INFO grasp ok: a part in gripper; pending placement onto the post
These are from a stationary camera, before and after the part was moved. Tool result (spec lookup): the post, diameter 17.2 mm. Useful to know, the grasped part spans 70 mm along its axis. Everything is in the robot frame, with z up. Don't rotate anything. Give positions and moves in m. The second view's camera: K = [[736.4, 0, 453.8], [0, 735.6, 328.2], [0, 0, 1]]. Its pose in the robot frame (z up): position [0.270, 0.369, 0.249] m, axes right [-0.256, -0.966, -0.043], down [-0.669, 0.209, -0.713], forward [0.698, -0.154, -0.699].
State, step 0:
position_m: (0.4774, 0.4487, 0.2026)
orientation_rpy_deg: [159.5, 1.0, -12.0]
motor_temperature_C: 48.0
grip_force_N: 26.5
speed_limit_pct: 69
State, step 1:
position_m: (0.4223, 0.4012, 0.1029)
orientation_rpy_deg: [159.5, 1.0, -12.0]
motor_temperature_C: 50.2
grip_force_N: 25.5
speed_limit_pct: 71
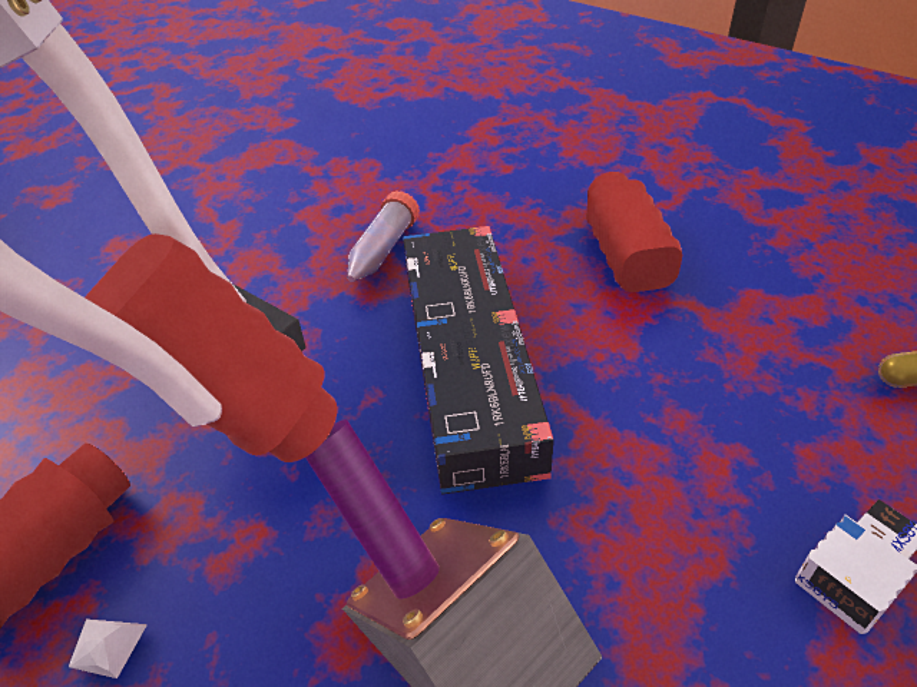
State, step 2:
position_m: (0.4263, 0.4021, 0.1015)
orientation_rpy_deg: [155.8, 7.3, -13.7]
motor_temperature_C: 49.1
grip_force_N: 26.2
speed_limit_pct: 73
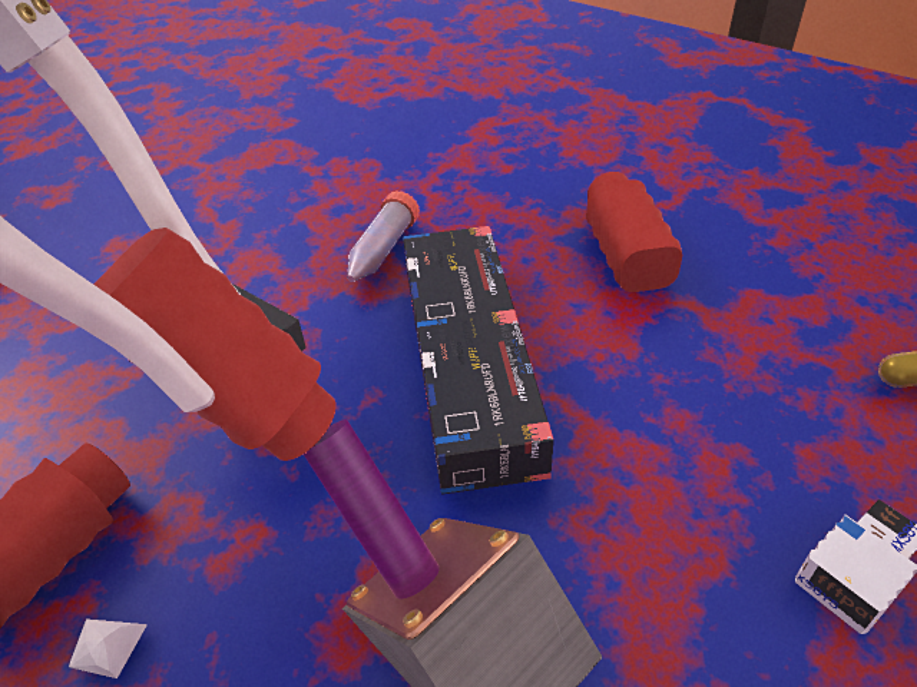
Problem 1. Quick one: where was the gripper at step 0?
(0.4774, 0.4487, 0.2026)

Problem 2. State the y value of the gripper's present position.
0.4021
